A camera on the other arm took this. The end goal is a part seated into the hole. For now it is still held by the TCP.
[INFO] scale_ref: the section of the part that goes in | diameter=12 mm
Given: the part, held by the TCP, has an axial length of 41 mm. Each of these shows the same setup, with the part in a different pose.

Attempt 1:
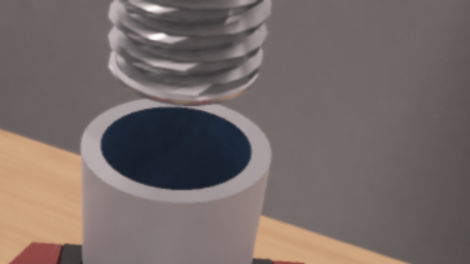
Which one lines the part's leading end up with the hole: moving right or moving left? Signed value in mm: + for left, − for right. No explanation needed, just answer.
0.1
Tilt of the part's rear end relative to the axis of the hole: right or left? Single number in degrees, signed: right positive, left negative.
0
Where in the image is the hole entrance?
[175, 145]
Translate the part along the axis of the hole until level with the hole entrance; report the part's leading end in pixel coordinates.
[177, 146]

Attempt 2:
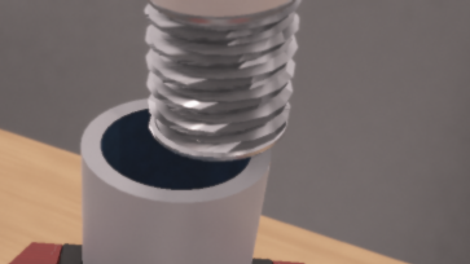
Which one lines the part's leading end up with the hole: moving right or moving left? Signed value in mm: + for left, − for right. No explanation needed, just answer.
3.4
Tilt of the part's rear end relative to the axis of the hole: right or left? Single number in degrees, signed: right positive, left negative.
-5
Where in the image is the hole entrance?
[175, 145]
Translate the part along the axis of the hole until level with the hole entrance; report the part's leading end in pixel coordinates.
[217, 132]

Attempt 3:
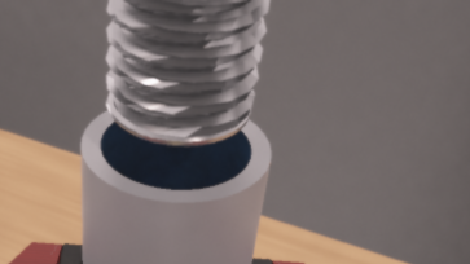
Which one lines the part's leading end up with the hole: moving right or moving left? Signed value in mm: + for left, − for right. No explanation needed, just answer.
0.0
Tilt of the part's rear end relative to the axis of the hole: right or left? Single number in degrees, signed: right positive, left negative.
0
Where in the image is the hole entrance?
[175, 145]
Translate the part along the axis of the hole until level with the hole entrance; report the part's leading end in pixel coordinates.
[176, 145]

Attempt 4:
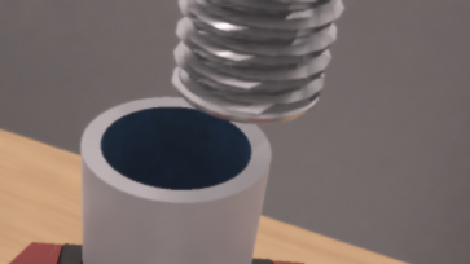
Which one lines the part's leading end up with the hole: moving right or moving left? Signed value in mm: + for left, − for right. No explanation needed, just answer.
5.1
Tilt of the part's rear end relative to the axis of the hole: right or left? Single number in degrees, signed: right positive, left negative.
1
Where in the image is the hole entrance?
[175, 145]
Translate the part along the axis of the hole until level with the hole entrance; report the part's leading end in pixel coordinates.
[236, 148]
